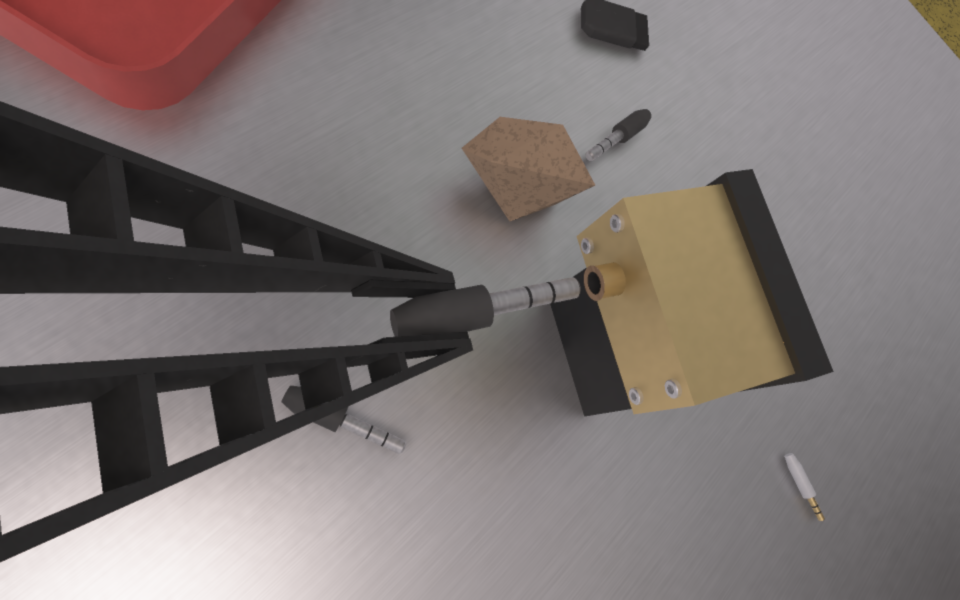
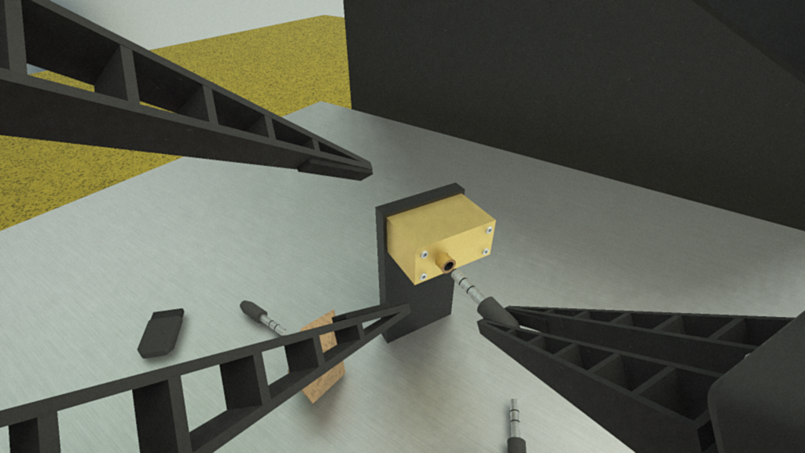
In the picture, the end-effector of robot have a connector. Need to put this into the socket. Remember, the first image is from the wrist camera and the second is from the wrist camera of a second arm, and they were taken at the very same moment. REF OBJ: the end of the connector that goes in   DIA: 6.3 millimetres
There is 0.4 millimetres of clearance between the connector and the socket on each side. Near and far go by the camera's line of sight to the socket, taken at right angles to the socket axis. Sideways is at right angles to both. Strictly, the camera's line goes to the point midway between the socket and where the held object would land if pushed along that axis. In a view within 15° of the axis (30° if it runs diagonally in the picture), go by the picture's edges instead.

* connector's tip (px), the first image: (576, 287)
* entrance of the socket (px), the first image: (594, 283)
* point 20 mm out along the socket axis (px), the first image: (535, 294)
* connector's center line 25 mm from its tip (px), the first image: (500, 302)
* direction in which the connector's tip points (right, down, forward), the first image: [0.92, -0.18, 0.35]
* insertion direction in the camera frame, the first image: [0.92, -0.18, 0.35]
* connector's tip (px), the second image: (454, 272)
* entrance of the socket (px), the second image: (448, 266)
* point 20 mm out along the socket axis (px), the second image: (468, 286)
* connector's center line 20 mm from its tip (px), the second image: (474, 293)
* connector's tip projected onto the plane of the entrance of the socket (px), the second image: (448, 266)
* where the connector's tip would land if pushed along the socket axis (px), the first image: (593, 283)
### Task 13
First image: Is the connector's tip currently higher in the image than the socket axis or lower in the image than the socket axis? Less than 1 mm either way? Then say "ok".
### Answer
ok
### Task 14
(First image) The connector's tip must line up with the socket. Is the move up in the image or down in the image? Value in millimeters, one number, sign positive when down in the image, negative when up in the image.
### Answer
-0.1
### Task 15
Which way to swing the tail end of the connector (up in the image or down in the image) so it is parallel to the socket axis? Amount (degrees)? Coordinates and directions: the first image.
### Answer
0 degrees
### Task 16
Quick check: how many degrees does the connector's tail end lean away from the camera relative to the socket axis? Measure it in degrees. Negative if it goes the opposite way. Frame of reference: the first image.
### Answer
0
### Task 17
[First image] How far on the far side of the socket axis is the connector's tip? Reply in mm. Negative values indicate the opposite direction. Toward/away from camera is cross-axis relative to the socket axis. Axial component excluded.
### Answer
+0.3
